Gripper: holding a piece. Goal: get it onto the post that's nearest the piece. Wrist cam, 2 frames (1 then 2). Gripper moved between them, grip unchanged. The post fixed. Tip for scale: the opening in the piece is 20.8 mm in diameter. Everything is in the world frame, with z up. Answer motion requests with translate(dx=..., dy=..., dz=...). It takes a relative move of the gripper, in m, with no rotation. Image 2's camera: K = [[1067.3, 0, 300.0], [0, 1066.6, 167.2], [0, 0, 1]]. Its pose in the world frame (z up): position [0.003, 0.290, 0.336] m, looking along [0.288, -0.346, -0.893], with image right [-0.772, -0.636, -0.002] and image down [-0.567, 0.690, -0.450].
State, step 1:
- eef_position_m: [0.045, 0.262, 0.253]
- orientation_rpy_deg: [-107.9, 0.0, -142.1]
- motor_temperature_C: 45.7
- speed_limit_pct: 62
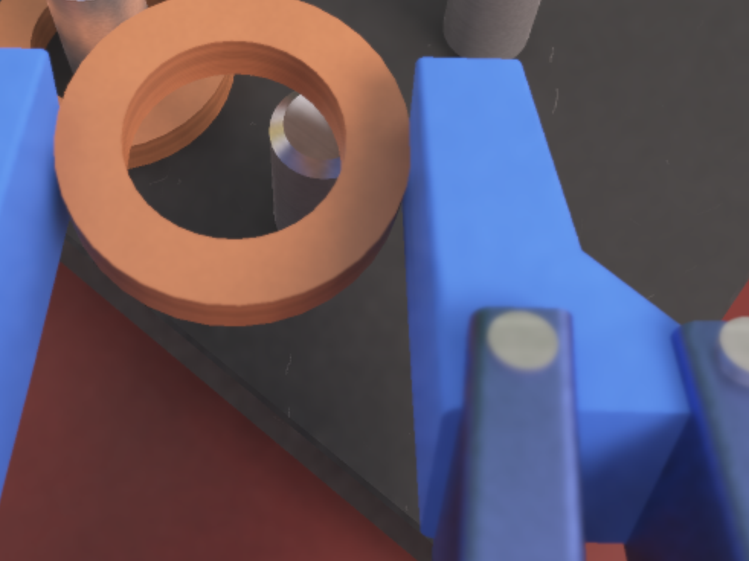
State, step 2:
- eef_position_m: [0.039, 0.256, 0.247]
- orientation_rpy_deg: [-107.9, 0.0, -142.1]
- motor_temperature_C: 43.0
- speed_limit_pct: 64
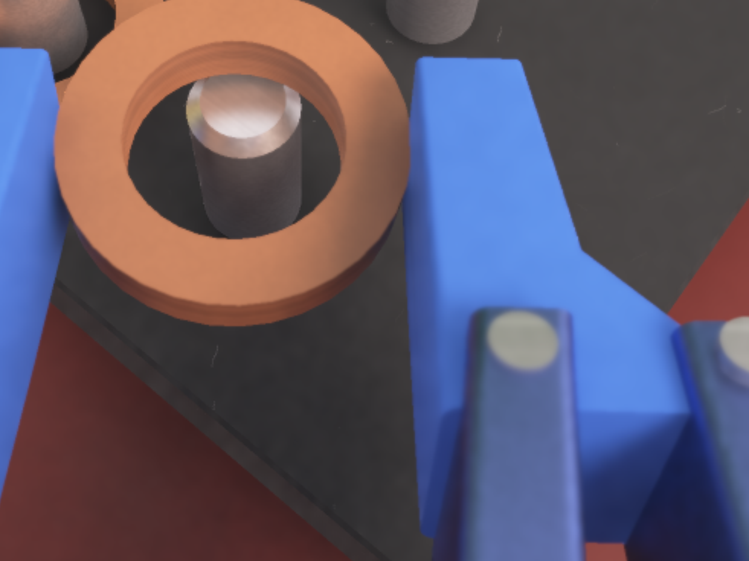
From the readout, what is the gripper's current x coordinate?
0.039 m

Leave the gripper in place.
translate(dx=0.000, dy=0.000, dz=0.000)

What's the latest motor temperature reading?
43.0 C
